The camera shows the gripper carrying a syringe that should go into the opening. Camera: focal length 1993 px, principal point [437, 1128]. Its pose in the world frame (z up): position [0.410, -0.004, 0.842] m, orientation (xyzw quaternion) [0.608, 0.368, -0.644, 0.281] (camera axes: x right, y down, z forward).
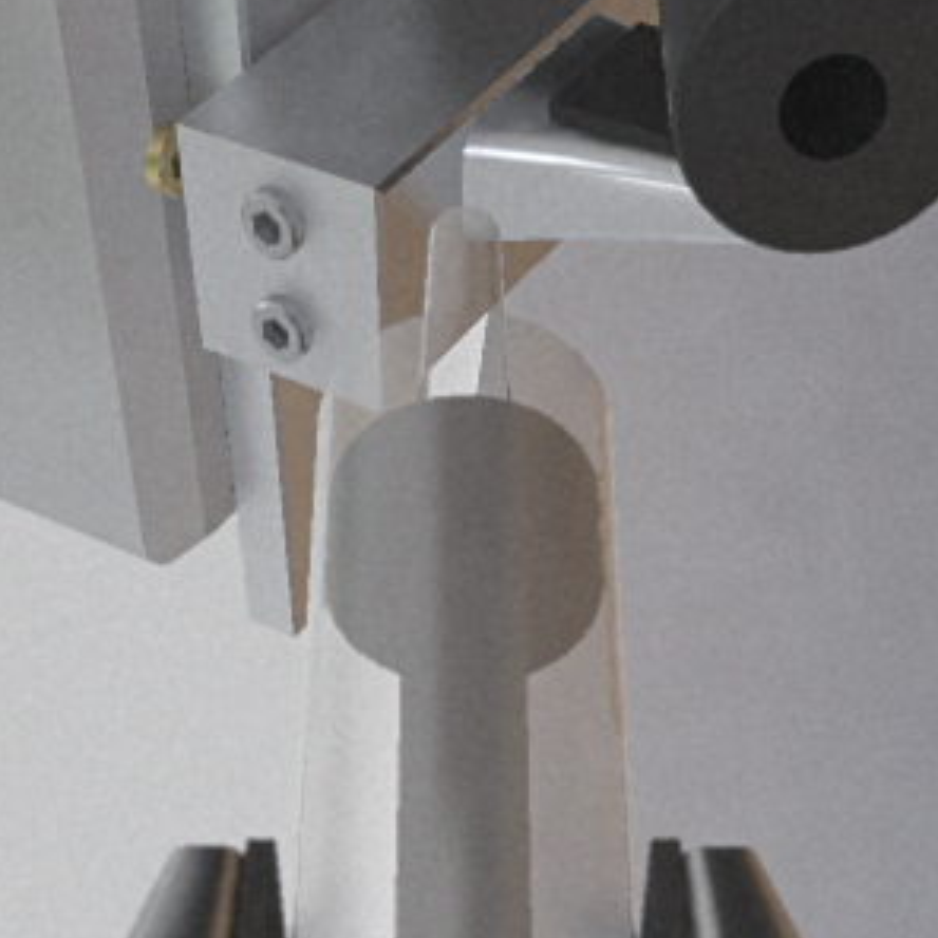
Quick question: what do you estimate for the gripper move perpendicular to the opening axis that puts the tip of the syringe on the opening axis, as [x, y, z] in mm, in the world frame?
[-2.0, 3.2, -21.3]
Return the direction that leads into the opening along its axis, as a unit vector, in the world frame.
[-1.00, 0.00, 0.09]
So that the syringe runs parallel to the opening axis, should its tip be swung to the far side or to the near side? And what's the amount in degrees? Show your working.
If it were straight, the syringe would be seen about 31° from end-on
It's seen about 36° from end-on
Its tail end leans 36 - 31 = 5° to the far side, so its tip points to the near side
Final answer: far side, 5 degrees
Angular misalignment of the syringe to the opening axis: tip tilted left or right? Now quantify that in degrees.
right, 1 degree
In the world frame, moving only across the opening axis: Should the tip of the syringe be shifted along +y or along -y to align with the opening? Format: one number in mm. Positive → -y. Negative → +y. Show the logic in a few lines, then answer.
Move right ≈ 21.5 mm, along [-0.09, 0.26, -0.96]
Move to the far side ≈ 2.5 mm, along [-0.02, -0.96, -0.26]
y: 21.5 × 0.26 + 2.5 × -0.96 = 3.2 mm
Final answer: -3.2
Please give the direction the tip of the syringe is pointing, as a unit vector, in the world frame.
[-0.99, 0.09, 0.10]
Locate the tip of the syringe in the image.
[465, 236]
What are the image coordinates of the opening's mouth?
[833, 108]
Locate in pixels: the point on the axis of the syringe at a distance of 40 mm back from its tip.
[463, 796]
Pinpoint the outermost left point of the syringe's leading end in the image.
[430, 241]
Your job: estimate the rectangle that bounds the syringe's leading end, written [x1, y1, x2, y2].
[430, 205, 499, 266]
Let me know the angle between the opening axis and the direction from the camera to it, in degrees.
29 degrees
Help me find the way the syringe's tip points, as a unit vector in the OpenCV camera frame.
[0.01, -0.87, 0.50]
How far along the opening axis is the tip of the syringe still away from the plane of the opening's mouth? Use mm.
11.3 mm
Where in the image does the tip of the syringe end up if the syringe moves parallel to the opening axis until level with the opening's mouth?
[465, 129]
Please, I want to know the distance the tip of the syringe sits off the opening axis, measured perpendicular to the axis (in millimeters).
21.6 mm
